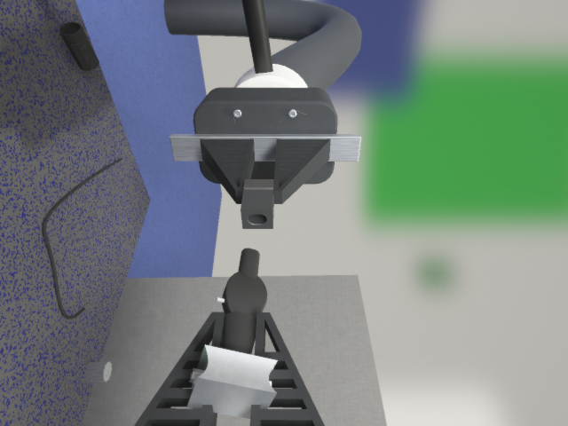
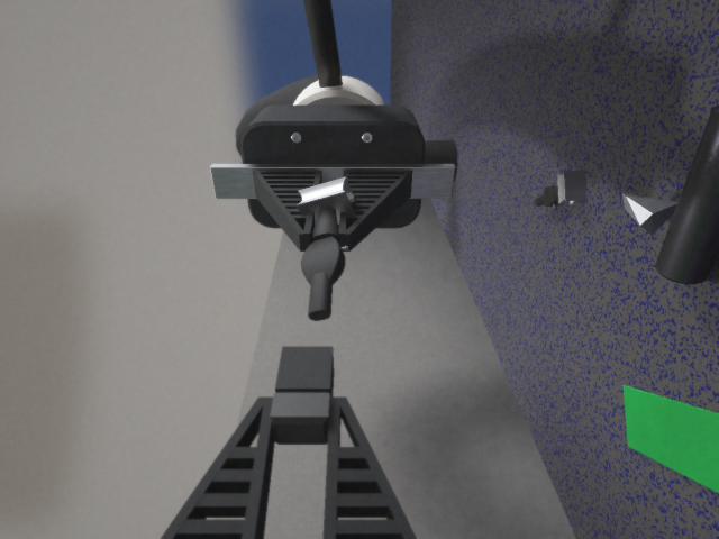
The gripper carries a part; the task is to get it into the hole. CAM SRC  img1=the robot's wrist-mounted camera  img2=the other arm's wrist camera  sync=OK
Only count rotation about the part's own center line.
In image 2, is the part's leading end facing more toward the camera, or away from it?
toward
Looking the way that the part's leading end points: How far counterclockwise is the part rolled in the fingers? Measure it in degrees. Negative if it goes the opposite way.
-19
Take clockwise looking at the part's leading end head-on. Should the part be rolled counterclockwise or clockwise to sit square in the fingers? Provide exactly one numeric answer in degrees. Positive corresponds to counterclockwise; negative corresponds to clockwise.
-19
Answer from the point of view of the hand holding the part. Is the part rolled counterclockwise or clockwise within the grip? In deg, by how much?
19° clockwise
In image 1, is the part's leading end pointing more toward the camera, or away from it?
away
